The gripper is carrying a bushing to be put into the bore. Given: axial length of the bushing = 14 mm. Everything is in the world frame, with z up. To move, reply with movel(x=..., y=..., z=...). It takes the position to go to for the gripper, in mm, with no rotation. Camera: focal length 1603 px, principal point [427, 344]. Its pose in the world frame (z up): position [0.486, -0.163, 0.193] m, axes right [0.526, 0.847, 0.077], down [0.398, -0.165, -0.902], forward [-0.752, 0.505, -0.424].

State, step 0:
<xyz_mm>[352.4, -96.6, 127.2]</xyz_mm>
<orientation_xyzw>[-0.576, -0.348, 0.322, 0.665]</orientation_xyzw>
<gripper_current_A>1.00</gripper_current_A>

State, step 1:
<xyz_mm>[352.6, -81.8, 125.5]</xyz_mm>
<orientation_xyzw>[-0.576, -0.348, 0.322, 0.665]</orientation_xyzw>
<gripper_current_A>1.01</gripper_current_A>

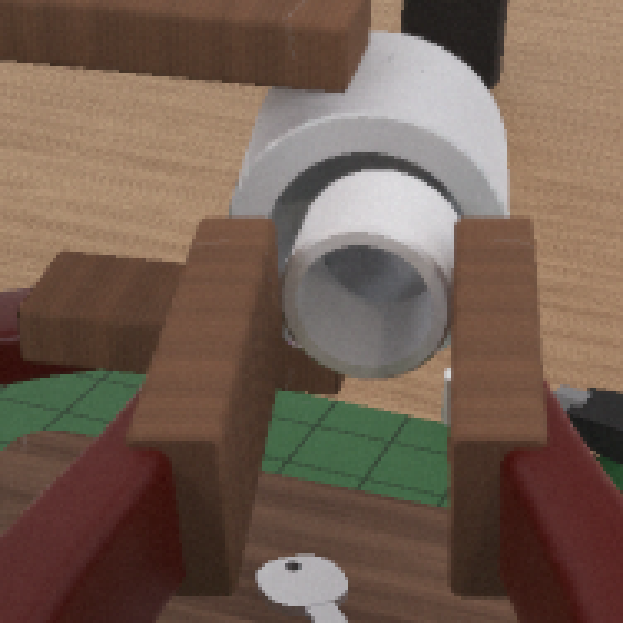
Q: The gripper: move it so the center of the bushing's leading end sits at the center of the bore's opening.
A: movel(x=349.2, y=-81.8, z=124.1)

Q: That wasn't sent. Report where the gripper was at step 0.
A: [352.4, -96.6, 127.2]
